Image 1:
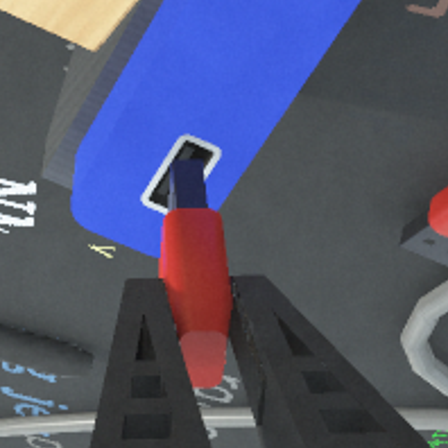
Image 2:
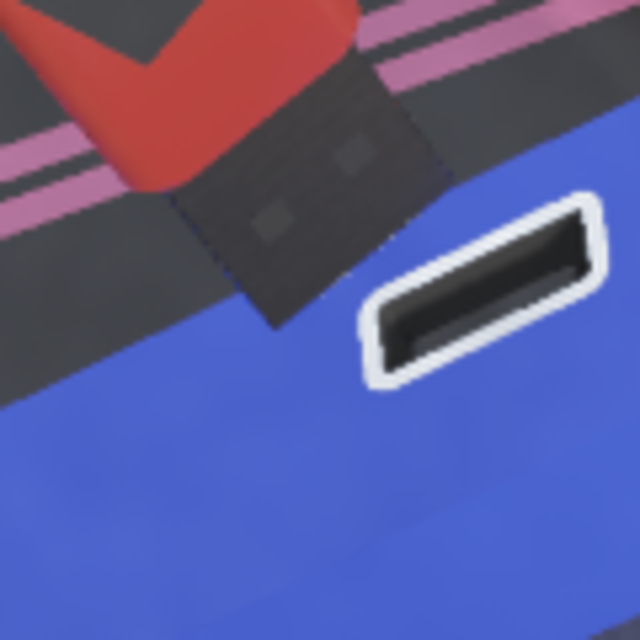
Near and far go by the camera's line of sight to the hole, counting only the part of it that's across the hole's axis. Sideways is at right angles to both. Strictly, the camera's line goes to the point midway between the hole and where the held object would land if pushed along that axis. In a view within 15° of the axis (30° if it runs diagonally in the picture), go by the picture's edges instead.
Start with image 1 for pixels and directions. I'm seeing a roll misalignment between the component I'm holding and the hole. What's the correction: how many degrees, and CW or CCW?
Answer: 24.6° CW

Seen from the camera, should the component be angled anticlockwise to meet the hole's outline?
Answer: No

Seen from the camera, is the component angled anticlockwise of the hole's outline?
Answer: Yes

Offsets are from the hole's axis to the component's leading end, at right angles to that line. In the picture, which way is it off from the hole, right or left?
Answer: right

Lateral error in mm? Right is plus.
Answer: 0.6 mm

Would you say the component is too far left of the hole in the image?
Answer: No

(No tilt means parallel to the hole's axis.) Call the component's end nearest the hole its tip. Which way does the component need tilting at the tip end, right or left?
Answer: Right

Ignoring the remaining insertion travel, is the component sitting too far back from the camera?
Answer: No.

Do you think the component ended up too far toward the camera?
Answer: Yes

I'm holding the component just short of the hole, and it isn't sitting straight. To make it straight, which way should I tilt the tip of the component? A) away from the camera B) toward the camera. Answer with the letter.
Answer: A

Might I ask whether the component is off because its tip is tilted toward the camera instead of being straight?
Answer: Yes

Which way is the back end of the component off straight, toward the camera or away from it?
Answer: Away from the camera, by 4.5°.
